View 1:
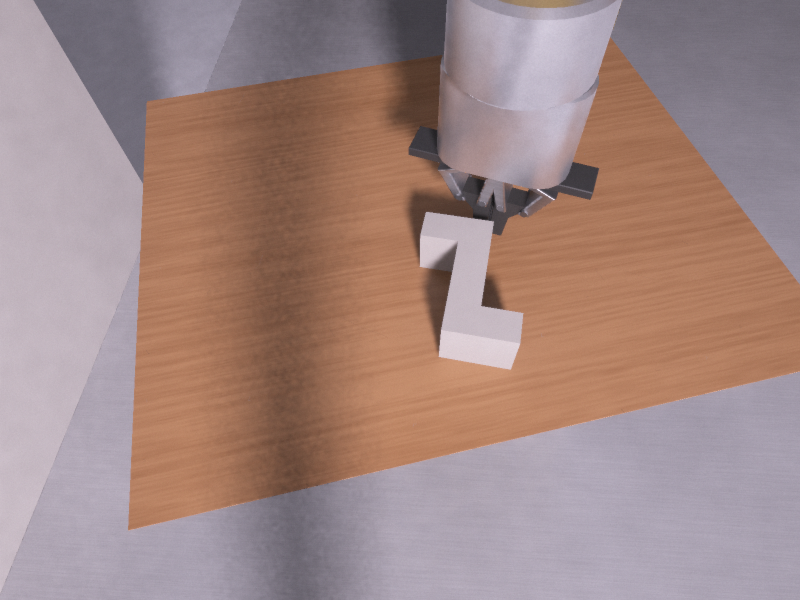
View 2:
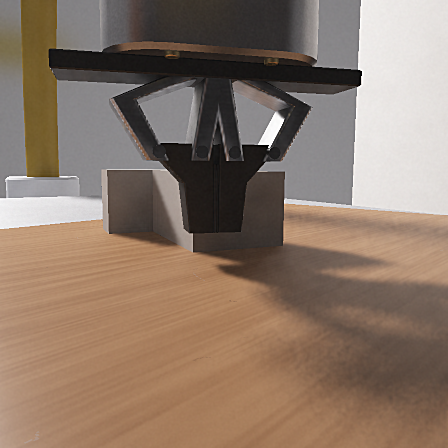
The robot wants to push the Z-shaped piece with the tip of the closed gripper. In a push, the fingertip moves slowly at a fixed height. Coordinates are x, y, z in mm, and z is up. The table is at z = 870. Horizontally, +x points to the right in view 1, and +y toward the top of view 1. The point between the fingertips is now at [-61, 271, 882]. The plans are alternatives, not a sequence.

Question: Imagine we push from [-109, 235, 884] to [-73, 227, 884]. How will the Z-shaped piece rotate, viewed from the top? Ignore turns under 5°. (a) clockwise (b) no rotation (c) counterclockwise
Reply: a

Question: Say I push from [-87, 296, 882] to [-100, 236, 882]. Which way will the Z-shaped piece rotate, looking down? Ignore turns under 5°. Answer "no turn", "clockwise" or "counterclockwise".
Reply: counterclockwise

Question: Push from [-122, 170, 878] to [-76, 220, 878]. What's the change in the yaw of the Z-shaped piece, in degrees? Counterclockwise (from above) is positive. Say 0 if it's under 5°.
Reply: 28

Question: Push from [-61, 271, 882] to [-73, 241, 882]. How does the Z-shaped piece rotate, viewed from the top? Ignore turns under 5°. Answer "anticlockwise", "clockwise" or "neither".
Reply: neither

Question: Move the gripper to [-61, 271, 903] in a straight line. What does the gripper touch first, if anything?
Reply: Nothing

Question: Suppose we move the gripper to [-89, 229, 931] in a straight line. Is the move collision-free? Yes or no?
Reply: No
